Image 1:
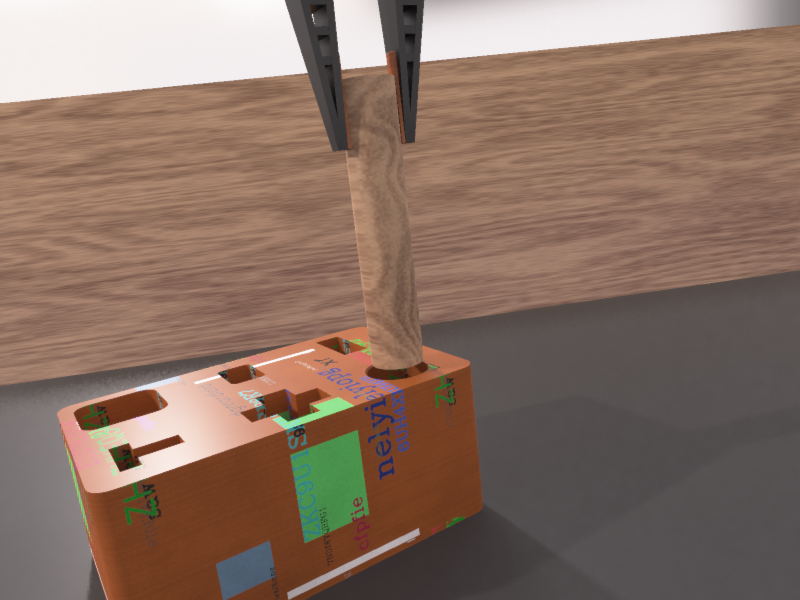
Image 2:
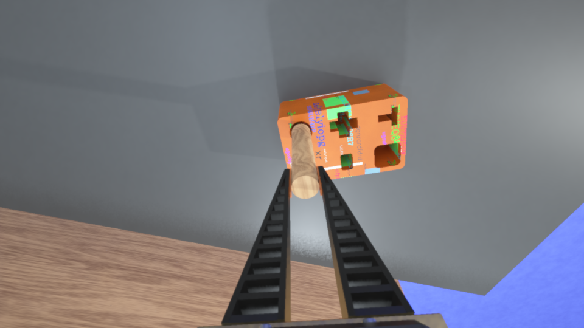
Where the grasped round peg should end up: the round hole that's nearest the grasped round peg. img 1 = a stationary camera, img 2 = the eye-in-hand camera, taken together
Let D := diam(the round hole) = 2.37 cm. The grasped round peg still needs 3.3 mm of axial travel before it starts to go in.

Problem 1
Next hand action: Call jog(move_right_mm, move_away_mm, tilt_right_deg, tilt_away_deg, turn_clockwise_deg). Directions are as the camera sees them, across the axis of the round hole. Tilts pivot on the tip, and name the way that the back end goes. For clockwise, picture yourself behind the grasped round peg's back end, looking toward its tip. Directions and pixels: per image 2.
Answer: jog(-0.1, 1.0, 0, 0, 0)
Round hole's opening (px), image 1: [397, 368]
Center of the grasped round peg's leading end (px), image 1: [397, 360]
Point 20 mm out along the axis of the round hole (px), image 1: [391, 317]
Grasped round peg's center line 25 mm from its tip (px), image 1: [390, 296]
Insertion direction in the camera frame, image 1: [0.11, 0.97, 0.23]
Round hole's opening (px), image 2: [300, 132]
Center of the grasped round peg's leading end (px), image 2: [301, 132]
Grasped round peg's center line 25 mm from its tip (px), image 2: [301, 142]
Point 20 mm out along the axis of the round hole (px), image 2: [301, 139]
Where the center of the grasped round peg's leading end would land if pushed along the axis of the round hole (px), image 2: [300, 131]
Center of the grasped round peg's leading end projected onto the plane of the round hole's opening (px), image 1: [398, 368]
